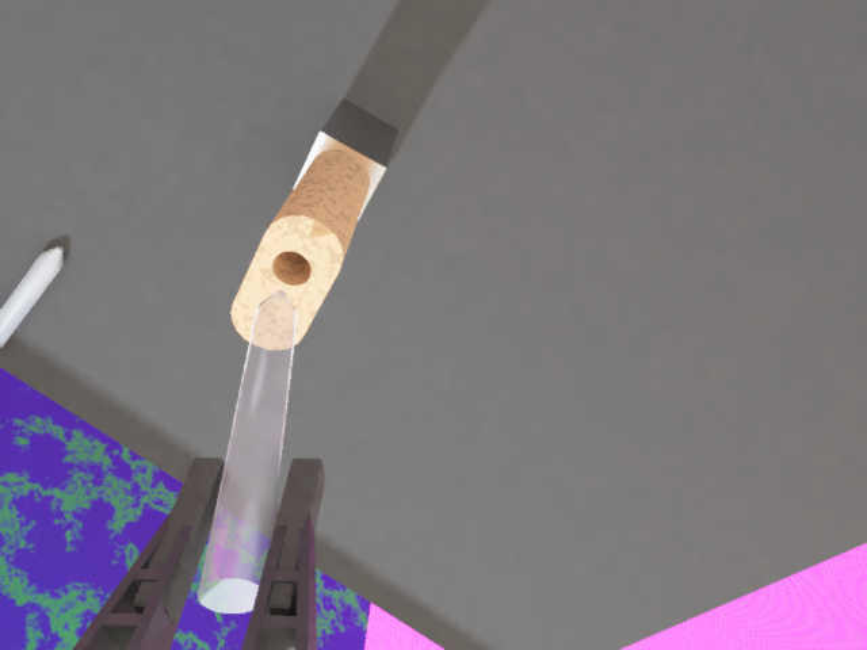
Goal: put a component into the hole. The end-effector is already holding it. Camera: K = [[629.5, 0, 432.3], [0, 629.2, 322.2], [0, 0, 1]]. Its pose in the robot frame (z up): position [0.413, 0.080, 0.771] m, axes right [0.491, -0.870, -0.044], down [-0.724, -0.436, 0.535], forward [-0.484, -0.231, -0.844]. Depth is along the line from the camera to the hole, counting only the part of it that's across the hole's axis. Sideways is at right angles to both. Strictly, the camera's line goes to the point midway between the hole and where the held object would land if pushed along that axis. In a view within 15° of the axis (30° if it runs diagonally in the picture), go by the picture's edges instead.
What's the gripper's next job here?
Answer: Swing the component's rear end 10° left, pivoting on its tip. Then guide it straight in.
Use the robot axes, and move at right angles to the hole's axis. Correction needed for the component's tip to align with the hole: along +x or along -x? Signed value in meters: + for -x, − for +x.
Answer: 0.0001
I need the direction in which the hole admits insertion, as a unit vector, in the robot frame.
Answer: [0.00, 0.00, -1.00]
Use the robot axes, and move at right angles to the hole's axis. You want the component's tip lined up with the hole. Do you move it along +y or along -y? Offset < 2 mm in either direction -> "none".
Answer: none
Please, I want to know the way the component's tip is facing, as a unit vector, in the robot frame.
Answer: [0.00, 0.17, -0.99]
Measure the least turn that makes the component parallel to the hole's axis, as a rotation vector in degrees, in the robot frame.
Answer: [-10, 0, 0]
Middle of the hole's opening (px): (291, 268)
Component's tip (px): (279, 294)
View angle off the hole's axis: 31°
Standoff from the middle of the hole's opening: 0.0166 m
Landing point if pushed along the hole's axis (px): (292, 268)
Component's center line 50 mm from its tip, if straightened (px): (227, 397)
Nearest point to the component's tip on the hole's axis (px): (279, 293)
